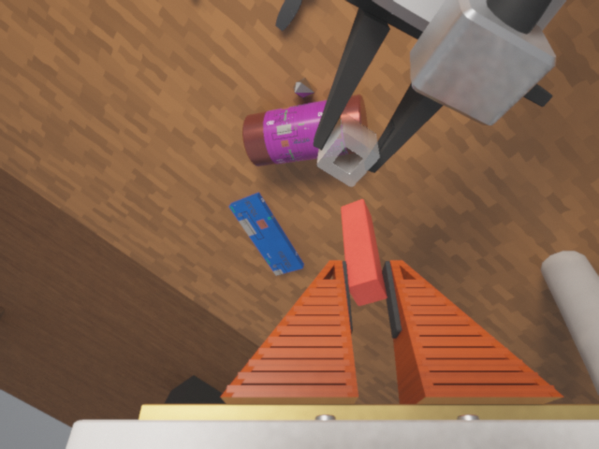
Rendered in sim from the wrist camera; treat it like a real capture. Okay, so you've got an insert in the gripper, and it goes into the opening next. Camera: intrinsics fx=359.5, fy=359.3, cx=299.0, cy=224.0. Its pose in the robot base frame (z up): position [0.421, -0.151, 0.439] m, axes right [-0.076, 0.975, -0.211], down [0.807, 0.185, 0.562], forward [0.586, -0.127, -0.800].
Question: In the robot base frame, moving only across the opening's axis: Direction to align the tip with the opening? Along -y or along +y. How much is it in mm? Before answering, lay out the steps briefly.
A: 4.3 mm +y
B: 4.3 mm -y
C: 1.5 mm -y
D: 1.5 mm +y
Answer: Move right ≈ -3.4 mm, along [-0.18, 0.98, -0.10]
Move to the far side ≈ -5.8 mm, along [0.98, 0.17, -0.10]
y: -3.4 × 0.98 + -5.8 × 0.17 = -4.3 mm
Answer: B
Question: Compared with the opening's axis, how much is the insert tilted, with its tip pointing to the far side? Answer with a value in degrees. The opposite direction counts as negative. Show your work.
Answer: Tip at [356, 212]
30 mm back along its center line: [362, 259]
If it were straight, that would be at [358, 260]
The difference has a component of 1.6 px to the near side
At about 1.87 px/mm, that's 1.6 / 1.87 = 0.9 mm
Its back end leans asin(0.9 / 30) = 2° that way, so its tip points to the far side
Answer: 2
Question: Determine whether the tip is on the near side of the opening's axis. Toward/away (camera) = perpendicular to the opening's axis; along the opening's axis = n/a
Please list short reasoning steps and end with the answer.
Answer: Tip at [356, 212], opening at [347, 160]
Gap along the axis ≈ 34.8 mm
Pushed straight in, it lands at [354, 170]
Its miss has a component of 9.9 px to the far side
Scale that way ≈ 1.71 px/mm
Offset = 9.9 / 1.71 = 5.8 mm
Answer: No
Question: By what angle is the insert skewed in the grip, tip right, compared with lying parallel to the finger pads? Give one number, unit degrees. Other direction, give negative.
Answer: 2
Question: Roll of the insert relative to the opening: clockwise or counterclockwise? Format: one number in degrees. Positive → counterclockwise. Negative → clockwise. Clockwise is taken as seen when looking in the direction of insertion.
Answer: -31
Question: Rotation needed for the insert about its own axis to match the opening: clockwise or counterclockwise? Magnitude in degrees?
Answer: 31° counterclockwise
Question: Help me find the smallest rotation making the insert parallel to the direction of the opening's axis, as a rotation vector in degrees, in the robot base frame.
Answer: [3, 2, -1]
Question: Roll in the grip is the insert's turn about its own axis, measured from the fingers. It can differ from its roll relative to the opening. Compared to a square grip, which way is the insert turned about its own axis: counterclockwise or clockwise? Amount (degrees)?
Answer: 27° counterclockwise
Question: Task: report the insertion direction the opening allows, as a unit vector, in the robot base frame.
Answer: [-0.08, -0.12, -0.99]
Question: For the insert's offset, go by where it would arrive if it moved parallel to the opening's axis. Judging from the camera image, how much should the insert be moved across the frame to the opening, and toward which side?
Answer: 3.4 mm toward the left
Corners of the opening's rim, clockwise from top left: [345, 146], [363, 158], [349, 174], [332, 163]
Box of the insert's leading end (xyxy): [340, 198, 371, 224]
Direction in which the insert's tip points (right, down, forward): [0.04, -0.62, 0.79]
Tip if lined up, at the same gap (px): [348, 201]
